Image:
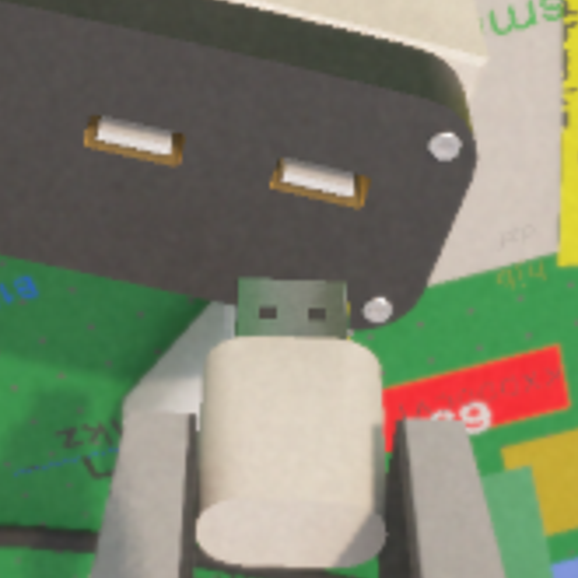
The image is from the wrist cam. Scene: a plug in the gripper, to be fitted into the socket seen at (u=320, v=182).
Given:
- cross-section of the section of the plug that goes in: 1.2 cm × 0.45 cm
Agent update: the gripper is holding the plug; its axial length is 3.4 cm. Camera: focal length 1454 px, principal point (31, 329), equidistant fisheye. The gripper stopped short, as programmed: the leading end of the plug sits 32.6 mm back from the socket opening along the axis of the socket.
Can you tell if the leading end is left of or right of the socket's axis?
left

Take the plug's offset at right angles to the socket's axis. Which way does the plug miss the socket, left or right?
left

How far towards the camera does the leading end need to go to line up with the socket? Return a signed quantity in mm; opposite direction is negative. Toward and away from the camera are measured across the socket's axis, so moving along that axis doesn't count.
-7.8

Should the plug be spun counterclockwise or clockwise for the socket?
Clockwise

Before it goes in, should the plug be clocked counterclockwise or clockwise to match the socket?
clockwise

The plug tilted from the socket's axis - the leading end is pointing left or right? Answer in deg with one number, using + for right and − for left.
0

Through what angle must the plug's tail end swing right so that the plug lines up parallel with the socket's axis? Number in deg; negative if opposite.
0

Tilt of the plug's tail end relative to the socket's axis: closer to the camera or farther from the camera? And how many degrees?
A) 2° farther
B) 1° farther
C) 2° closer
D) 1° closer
A

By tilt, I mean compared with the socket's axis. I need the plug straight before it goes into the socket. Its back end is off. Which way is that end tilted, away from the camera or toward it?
Away from the camera.
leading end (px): (291, 294)
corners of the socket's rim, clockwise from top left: (279, 155), (372, 177), (360, 209), (268, 187)
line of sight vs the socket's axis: 35°
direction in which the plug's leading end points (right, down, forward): [0.13, -0.68, 0.72]
